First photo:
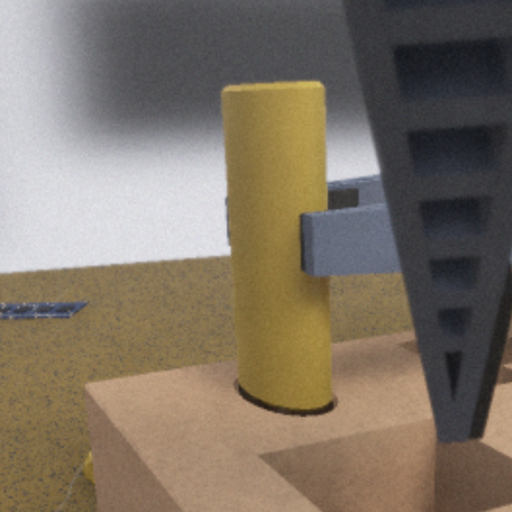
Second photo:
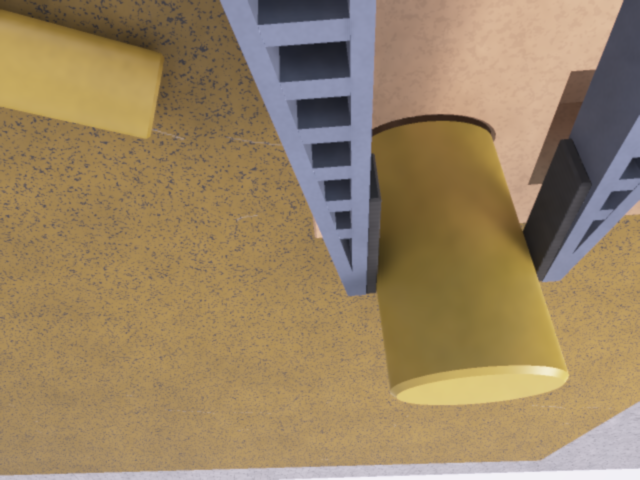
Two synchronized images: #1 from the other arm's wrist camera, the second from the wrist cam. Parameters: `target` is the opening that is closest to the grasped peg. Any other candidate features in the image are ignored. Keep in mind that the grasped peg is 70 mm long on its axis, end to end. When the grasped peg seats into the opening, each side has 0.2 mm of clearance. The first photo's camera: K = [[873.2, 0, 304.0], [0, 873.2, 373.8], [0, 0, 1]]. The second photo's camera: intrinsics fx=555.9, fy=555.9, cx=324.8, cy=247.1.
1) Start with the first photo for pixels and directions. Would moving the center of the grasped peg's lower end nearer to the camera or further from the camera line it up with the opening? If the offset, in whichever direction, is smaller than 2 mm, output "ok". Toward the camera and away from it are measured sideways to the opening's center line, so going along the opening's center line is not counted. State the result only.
ok
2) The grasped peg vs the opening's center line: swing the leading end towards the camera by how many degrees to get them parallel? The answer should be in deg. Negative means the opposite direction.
0
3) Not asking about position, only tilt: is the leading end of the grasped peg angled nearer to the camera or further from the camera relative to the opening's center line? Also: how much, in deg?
0°
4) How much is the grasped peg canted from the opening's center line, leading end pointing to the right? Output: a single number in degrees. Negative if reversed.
0
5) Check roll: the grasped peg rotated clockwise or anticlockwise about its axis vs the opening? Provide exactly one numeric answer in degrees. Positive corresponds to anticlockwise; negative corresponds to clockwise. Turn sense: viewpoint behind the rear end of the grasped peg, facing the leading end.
0
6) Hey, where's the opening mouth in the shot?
(284, 391)
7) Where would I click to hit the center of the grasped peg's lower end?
(283, 390)
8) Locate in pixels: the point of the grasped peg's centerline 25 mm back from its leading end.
(279, 288)
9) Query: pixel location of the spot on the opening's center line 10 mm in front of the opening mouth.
(282, 351)
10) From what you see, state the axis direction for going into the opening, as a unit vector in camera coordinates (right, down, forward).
[0.03, 0.95, 0.30]
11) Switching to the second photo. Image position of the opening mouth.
(425, 143)
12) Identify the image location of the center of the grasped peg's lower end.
(424, 144)
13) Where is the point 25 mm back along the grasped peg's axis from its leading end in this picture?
(440, 215)
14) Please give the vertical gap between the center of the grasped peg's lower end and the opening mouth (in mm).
0.2
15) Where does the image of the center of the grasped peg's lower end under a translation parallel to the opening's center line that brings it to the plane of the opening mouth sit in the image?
(424, 143)
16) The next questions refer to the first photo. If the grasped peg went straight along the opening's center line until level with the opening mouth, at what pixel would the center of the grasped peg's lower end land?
(283, 391)
